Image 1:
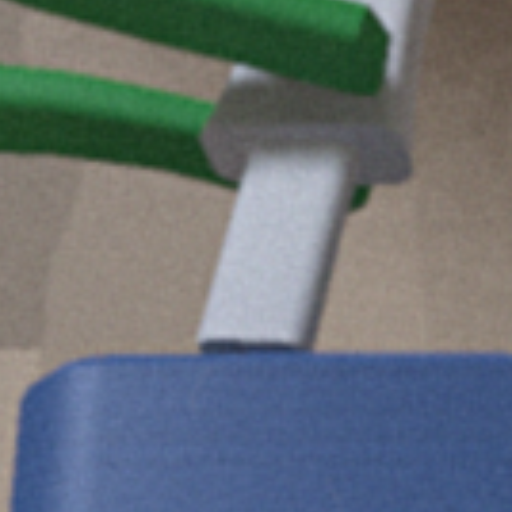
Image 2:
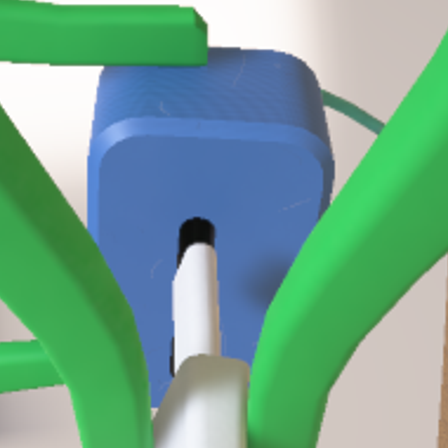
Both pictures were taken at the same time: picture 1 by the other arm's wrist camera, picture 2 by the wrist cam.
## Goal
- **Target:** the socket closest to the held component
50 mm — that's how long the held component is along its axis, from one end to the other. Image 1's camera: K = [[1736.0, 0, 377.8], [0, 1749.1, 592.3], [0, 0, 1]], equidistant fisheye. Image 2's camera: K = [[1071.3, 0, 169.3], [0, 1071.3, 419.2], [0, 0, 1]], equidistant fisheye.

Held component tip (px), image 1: (253, 352)
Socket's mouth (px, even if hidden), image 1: (287, 437)
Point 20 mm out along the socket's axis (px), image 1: (294, 205)
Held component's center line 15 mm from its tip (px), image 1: (296, 190)
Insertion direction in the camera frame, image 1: [0.00, 0.93, -0.37]
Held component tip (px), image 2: (194, 266)
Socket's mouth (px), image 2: (195, 248)
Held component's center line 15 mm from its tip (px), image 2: (197, 371)
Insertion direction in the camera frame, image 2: [0.01, -0.74, 0.67]
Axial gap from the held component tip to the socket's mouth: 6.7 mm
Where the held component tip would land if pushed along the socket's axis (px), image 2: (194, 231)
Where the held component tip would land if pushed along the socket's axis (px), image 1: (250, 435)

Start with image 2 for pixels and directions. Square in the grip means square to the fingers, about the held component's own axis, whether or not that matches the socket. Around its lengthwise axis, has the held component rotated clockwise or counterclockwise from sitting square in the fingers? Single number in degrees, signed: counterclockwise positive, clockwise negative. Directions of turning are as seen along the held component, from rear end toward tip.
-16

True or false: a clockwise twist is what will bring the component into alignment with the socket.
False

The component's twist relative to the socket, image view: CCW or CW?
CW

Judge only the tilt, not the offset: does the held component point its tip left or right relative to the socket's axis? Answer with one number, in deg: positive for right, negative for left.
-1

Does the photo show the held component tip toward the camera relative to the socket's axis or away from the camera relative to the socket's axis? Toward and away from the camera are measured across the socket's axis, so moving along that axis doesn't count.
Toward

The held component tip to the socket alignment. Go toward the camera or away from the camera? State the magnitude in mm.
2.7 mm away

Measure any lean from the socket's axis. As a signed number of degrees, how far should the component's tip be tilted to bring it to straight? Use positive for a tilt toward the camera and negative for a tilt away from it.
-11°

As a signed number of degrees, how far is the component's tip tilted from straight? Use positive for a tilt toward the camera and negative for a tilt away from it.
+11°

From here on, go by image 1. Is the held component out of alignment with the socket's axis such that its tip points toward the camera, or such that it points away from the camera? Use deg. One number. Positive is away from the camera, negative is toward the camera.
-1

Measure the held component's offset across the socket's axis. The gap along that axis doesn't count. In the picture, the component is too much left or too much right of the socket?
Too much left
